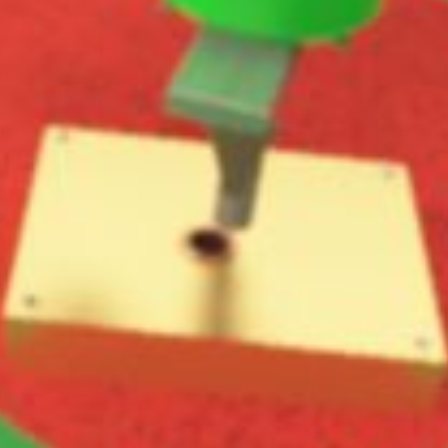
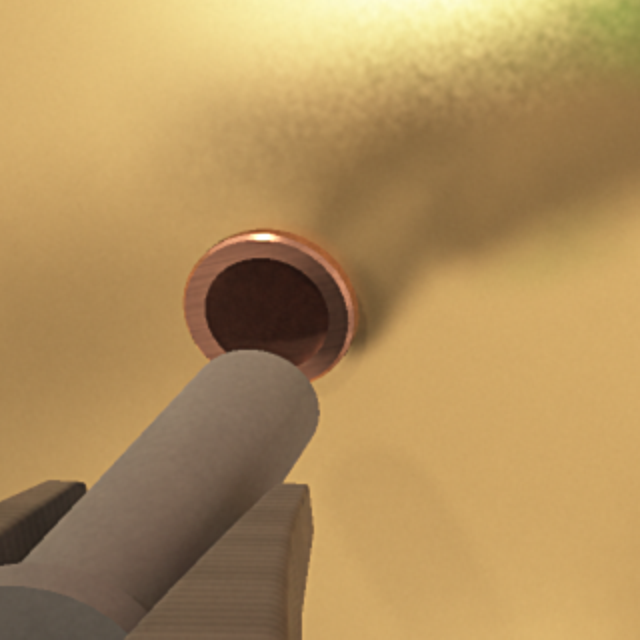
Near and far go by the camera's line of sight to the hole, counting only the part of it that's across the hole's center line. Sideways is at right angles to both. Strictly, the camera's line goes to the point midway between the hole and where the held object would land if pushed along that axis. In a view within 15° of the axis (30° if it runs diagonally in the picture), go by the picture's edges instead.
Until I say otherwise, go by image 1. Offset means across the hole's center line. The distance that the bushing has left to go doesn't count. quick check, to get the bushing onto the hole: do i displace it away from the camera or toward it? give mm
toward the camera, 1.3 mm
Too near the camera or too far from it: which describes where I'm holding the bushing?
Too far from it.
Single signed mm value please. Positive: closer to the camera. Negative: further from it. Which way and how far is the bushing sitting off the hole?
-1.3
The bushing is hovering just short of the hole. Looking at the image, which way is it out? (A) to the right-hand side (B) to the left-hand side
A
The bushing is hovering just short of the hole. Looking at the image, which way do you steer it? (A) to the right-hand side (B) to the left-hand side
B
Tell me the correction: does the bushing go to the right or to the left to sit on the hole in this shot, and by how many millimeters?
To the left, 5.3 millimeters
